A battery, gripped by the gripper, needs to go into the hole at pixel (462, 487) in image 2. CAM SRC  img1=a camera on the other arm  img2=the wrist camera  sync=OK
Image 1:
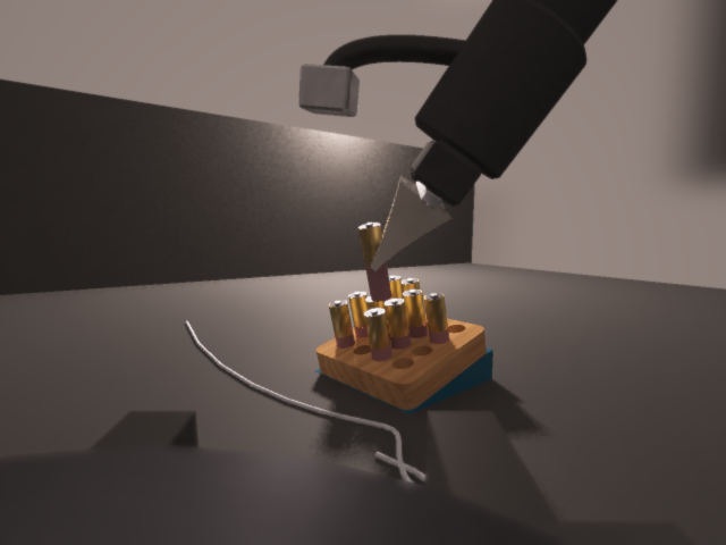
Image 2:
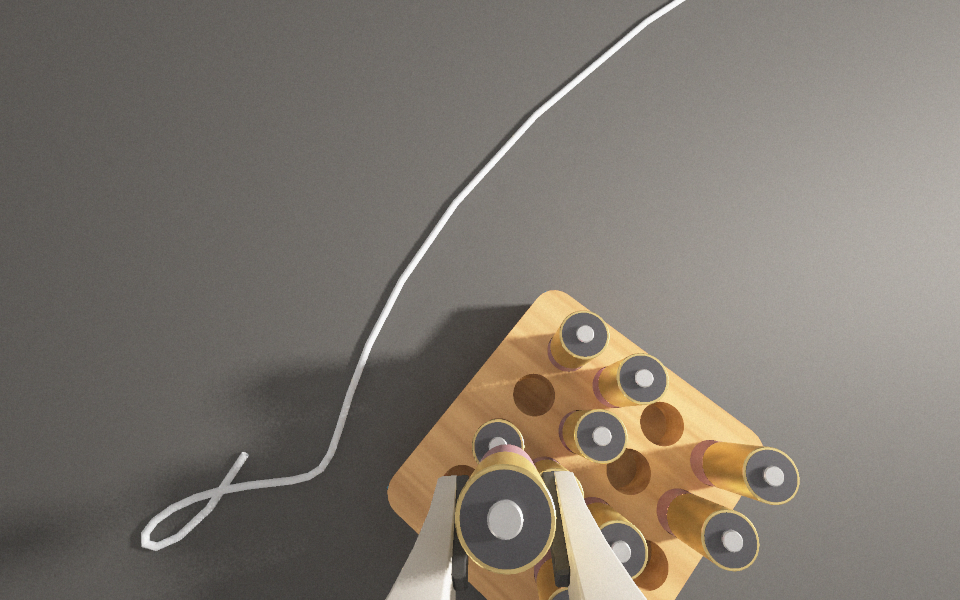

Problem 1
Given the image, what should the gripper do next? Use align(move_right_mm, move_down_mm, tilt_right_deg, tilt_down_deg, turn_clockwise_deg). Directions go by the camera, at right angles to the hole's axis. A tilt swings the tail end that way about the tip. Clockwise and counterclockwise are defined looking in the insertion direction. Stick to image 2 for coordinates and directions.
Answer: align(-14.7, 9.3, 1, 0, 0)
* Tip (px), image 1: (381, 298)
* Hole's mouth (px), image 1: (403, 363)
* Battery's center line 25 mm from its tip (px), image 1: (375, 262)
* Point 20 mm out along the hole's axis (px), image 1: (398, 336)
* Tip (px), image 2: (506, 474)
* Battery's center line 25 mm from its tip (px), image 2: (506, 490)
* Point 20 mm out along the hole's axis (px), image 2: (456, 498)
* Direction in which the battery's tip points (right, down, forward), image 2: [0.06, 0.26, 0.96]
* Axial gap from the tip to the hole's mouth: 42 mm
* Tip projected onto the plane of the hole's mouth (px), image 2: (505, 459)
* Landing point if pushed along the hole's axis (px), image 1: (390, 354)
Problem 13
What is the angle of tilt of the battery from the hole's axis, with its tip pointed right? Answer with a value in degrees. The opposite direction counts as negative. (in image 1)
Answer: 0
